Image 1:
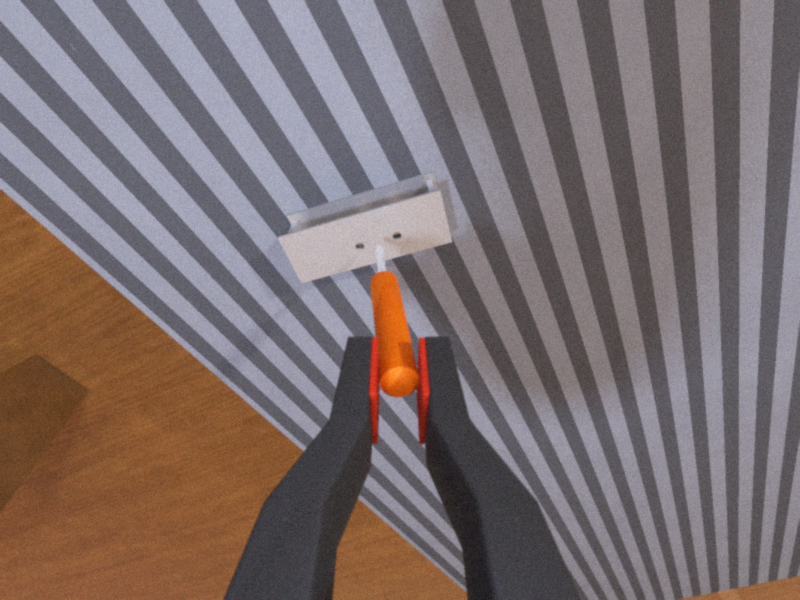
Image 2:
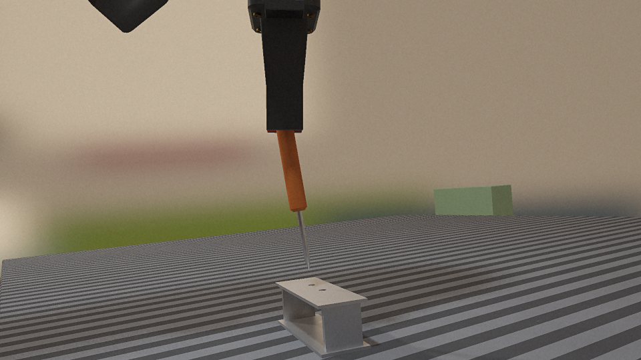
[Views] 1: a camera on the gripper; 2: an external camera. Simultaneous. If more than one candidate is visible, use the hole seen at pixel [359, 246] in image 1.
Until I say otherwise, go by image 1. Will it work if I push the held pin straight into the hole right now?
Not yet. Tilt the held pin's tail end 3 degrees left and 6 degrees farther from the camera, pivoting on its tip. Move the held pin 9.2 mm left and 7.6 mm farther from the camera. Then slide it straight in.
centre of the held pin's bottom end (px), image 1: (378, 245)
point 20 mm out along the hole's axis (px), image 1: (358, 266)
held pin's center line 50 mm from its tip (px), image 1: (386, 296)
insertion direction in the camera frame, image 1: [-0.04, -0.59, 0.81]
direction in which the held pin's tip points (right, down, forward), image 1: [-0.09, -0.50, 0.86]
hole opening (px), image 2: (322, 290)
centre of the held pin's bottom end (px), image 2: (309, 269)
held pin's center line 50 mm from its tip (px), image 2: (295, 191)
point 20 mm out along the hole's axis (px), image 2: (320, 257)
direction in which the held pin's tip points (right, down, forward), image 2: [0.17, 0.98, -0.07]
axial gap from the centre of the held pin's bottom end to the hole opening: 11.9 mm
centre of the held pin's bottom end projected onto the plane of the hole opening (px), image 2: (310, 288)
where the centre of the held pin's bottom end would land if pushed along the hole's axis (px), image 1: (378, 233)

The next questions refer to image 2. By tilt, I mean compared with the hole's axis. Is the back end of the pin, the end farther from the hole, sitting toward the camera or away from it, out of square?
Away from it
